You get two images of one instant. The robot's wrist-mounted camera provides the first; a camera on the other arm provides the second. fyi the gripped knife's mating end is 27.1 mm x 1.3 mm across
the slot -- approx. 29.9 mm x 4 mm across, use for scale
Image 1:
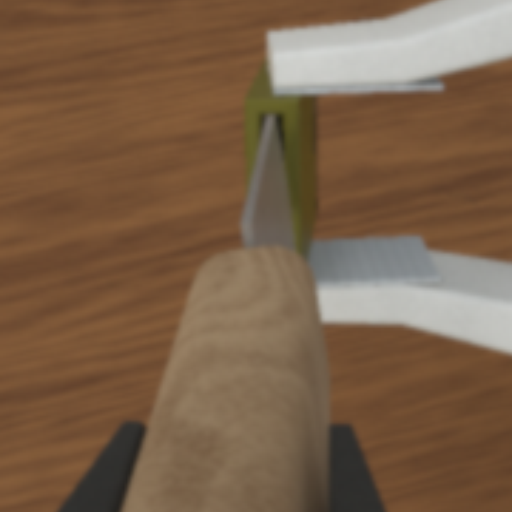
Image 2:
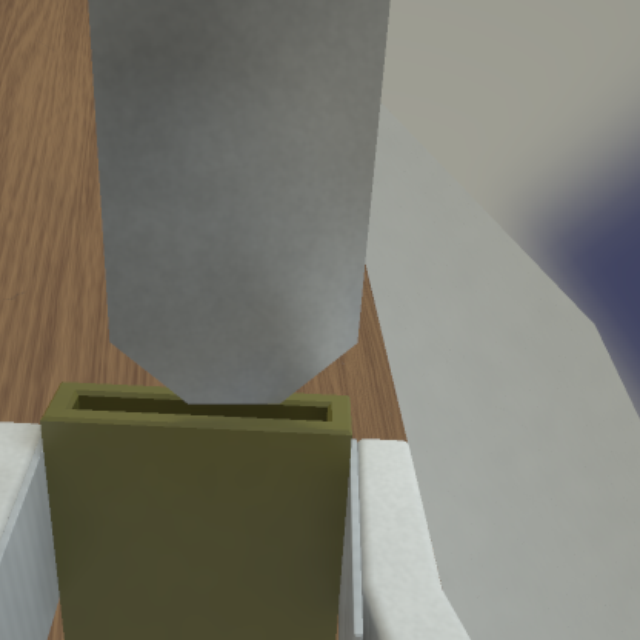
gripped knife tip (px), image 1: [284, 179]
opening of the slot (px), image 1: [273, 198]
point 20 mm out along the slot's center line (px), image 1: [260, 239]
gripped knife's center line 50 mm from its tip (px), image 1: [268, 293]
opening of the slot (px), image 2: [201, 405]
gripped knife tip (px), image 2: [234, 402]
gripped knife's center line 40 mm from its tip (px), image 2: [241, 27]
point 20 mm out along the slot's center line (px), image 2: [199, 240]
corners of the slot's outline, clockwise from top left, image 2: [78, 391], [327, 403], [327, 419], [70, 407]
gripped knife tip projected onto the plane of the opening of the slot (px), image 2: [234, 416]
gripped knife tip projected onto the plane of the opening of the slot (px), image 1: [285, 176]
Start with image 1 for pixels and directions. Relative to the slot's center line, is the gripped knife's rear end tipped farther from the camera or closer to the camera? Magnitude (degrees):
closer, 2 deg
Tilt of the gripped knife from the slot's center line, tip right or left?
left
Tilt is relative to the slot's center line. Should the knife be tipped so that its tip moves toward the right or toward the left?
Its tip should move toward the right.
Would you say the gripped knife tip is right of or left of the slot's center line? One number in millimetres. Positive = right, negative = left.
+1
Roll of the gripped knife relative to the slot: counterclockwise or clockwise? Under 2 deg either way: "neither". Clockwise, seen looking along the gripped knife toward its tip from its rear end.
counterclockwise
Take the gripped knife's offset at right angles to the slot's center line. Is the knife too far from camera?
No
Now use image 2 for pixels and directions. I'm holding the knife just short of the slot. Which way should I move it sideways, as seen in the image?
Left.
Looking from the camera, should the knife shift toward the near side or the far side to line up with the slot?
Far side
